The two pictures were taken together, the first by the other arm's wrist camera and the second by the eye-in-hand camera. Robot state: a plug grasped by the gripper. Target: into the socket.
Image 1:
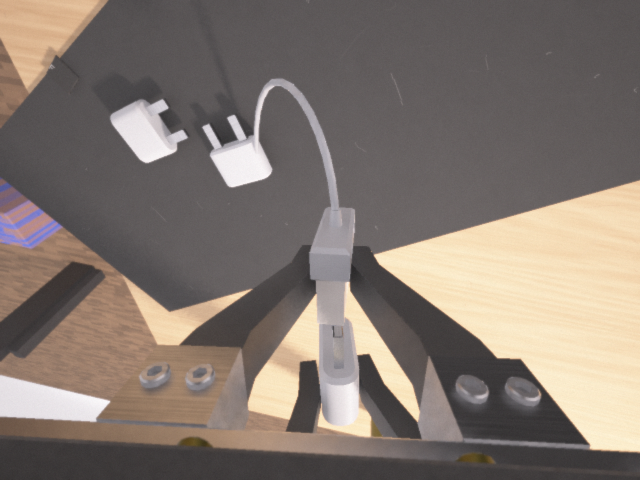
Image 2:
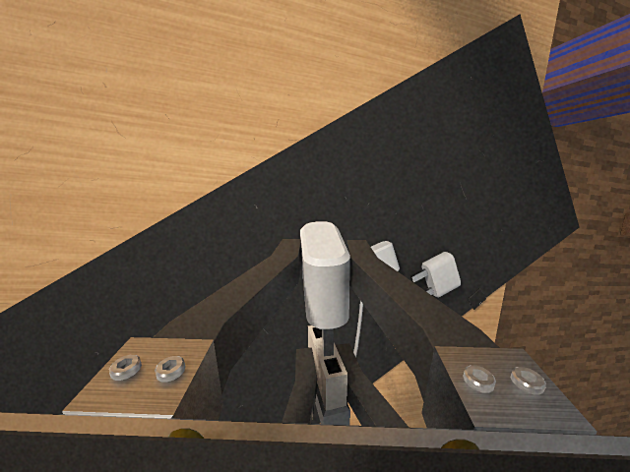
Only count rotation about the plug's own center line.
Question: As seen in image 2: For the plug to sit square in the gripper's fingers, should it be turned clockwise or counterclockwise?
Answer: Clockwise
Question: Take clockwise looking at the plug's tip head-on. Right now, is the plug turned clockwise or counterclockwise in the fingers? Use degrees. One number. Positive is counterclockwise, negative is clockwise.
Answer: -7
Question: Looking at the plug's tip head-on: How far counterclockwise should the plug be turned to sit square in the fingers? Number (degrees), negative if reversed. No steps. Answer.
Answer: 7
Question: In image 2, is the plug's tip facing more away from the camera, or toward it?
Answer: Away
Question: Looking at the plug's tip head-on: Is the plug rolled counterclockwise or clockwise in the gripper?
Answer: Clockwise
